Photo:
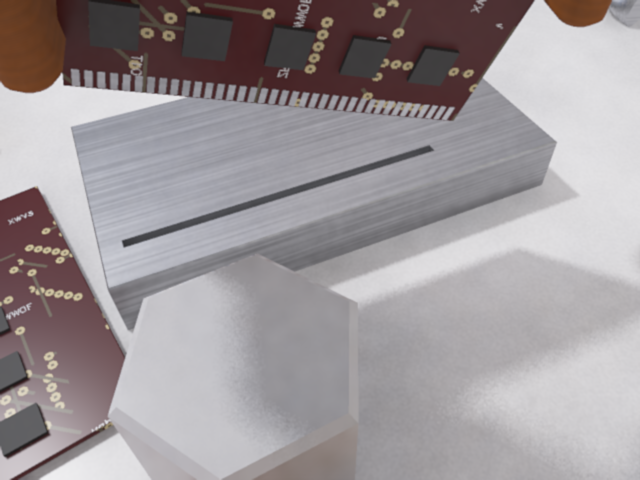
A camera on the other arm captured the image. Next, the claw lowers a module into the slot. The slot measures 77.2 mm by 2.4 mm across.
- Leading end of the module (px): (281, 103)
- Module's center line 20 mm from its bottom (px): (310, 14)
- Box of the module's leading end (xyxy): [73, 80, 446, 121]
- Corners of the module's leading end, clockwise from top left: (74, 80), (444, 115), (446, 121), (73, 87)
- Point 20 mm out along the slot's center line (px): (282, 121)
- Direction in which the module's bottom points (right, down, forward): [-0.29, 0.54, 0.79]
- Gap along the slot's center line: 27.5 mm
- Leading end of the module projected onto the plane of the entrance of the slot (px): (290, 205)
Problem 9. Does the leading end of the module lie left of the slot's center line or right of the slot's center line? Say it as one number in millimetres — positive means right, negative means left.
0.0
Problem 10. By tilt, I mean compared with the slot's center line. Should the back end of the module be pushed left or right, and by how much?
Left, 17°
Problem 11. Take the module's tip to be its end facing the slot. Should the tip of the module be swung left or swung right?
It should be swung right.
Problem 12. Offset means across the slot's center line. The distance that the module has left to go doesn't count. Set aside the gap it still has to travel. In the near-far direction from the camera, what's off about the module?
It's too near the camera.
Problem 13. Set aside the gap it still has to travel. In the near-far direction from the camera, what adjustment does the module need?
Move it farther from the camera.
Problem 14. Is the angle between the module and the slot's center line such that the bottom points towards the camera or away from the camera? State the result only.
Away
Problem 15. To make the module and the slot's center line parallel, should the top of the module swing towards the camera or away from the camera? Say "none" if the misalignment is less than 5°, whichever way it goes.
Away
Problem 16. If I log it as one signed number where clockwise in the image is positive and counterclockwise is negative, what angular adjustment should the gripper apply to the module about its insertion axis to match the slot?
-12°
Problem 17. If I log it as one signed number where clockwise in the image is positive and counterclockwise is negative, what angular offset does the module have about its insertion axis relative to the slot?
12°
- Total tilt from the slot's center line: 20°
